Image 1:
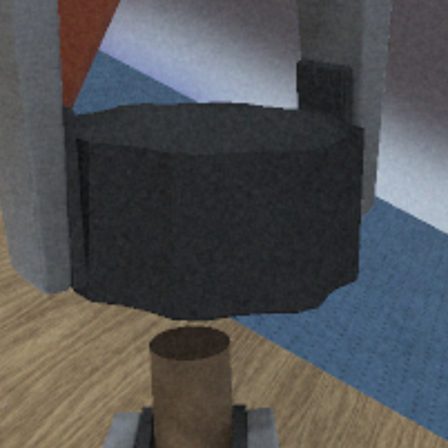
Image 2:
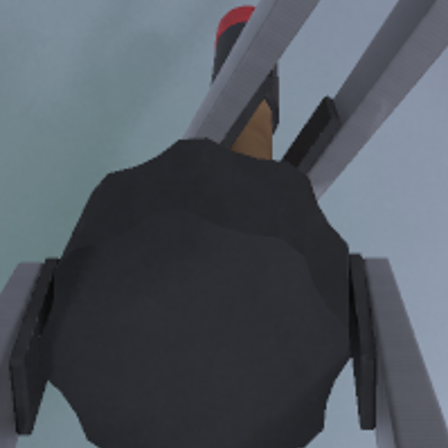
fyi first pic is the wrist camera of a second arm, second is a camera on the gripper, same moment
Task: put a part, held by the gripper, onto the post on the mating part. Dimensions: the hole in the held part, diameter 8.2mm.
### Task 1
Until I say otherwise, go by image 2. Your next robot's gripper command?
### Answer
Tilt the part's tail end 4° to the right, pivoting on its leading end. Shift the part 2 mm to the right. Then push it straight on.
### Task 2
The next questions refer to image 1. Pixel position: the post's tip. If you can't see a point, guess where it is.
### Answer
[189, 342]
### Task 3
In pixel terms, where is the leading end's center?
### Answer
[210, 269]
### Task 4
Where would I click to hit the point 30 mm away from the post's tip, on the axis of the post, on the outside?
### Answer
[176, 35]
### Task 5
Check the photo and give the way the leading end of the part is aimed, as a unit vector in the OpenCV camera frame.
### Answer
[-0.03, 0.98, 0.17]
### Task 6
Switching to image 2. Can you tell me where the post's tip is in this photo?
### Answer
[236, 229]
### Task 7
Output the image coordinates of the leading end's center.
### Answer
[211, 262]
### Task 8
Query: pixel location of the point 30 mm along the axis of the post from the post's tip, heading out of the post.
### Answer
[226, 420]
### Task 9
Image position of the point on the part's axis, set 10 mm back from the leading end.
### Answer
[197, 322]
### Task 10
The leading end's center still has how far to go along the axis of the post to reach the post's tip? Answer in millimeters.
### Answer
7 mm
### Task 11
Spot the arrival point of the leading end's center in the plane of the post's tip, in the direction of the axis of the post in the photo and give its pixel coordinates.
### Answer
[214, 227]
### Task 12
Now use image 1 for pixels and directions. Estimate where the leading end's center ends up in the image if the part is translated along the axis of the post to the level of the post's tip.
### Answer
[213, 337]
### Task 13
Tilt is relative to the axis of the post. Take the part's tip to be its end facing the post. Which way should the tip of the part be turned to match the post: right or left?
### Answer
Right
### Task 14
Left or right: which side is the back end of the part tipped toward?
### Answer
Right
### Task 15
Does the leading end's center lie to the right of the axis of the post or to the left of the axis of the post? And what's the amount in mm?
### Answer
Right, 2 mm
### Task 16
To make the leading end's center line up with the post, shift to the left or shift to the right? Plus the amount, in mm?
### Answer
Left, 2 mm
